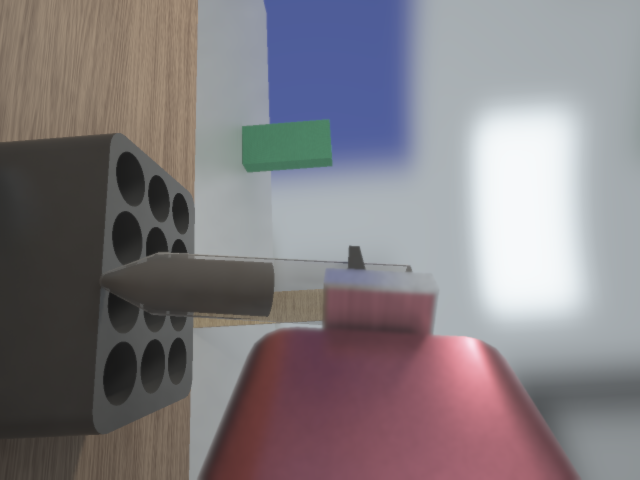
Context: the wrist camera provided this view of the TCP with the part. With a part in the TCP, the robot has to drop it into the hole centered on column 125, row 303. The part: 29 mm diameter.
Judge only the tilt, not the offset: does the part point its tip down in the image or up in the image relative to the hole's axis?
Up
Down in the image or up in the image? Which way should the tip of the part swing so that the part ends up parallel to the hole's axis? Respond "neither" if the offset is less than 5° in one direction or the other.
Down
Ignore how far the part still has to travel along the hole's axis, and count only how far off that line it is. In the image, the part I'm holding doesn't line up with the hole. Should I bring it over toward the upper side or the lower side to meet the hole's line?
lower
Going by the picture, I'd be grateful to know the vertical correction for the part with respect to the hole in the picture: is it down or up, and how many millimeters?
Down, 11.9 mm
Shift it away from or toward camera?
Away
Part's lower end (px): [104, 280]
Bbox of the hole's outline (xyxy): [107, 274, 139, 333]
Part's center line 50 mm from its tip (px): [208, 286]
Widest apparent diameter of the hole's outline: 59 px
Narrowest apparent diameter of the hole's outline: 32 px
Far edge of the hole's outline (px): [139, 301]
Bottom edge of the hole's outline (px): [125, 333]
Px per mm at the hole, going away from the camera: 1.1
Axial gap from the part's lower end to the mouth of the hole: 0.6 mm
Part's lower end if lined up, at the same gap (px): [126, 303]
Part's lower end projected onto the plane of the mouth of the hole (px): [103, 280]
